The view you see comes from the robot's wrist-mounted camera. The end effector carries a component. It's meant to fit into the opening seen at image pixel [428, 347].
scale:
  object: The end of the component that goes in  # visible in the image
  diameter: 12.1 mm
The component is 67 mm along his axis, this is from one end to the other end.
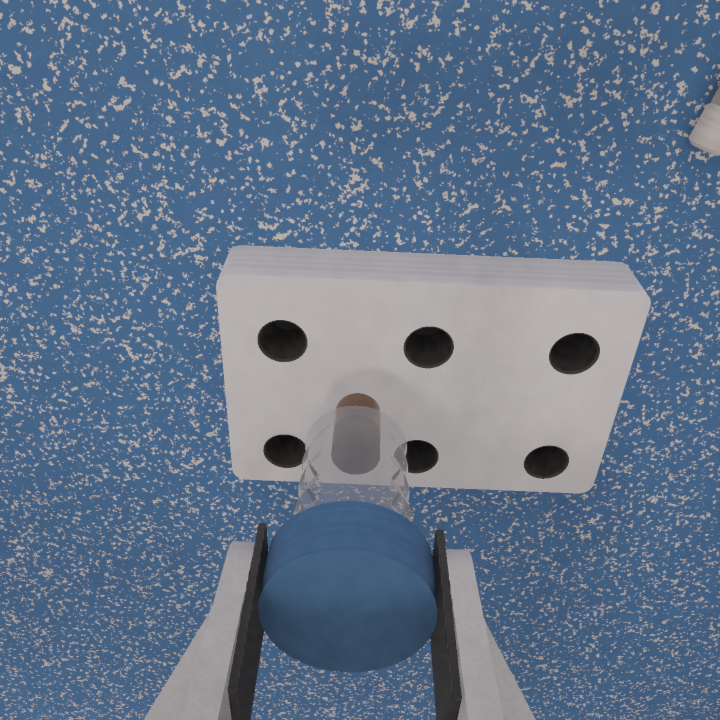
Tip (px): (357, 410)
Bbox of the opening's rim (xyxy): [405, 328, 451, 366]
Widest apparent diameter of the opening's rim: 46 px
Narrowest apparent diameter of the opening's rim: 38 px
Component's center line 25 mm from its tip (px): (354, 469)
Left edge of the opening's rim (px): (405, 348)
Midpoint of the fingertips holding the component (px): (350, 559)
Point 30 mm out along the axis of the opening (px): (436, 416)
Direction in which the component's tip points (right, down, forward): [0.03, -0.50, 0.87]
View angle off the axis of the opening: 33.4°
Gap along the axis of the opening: 13.1 mm
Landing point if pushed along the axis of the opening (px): (358, 382)

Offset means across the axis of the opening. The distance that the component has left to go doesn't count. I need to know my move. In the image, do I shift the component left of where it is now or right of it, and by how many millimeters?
Right of it, 20.0 mm

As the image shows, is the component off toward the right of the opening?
No

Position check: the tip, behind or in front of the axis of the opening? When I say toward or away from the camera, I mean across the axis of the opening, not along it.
Behind

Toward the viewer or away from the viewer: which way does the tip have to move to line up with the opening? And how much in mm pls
10.9 mm toward

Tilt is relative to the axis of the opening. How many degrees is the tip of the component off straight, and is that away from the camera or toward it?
4.4°, away from the camera

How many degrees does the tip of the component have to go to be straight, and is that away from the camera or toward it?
4.4°, toward the camera

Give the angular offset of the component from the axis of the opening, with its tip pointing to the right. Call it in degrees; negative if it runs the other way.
0.2
